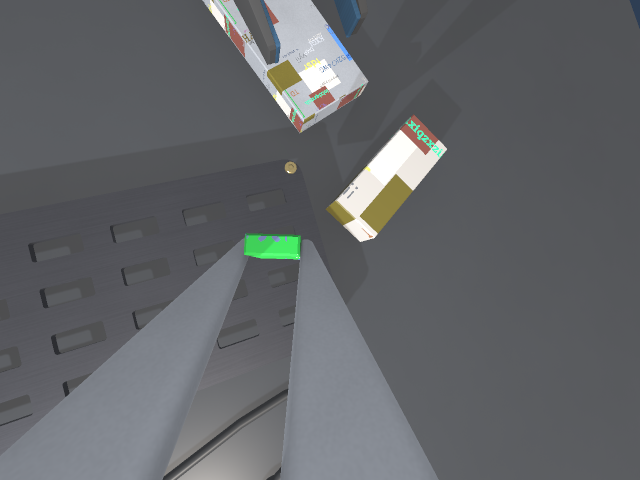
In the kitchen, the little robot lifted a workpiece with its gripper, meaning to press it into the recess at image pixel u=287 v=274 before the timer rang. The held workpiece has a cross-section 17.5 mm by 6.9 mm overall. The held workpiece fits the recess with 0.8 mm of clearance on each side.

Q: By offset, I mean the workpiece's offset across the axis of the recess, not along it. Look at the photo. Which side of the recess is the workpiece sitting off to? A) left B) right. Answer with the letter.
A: A
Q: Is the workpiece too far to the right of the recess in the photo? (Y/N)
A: N
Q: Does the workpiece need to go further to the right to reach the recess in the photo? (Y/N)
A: Y
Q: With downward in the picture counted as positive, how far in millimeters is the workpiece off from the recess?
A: -10.2 mm
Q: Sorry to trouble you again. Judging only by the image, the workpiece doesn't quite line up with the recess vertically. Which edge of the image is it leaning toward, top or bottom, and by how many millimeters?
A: Top, 10.2 mm
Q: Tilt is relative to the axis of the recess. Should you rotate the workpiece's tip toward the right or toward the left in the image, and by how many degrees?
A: Toward the left, 11.2°
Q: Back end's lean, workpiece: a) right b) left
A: b
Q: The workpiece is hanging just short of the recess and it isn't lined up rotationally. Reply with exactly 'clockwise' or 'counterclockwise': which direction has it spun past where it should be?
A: clockwise
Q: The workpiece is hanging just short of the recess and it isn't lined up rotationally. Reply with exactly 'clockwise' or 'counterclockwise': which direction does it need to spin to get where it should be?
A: counterclockwise
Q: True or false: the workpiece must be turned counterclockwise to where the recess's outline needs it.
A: True
